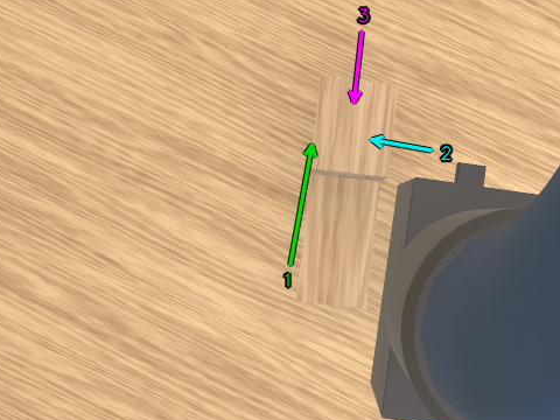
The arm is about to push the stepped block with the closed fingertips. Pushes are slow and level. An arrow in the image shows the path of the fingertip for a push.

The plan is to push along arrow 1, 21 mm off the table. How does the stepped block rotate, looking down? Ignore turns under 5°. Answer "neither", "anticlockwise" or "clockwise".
clockwise
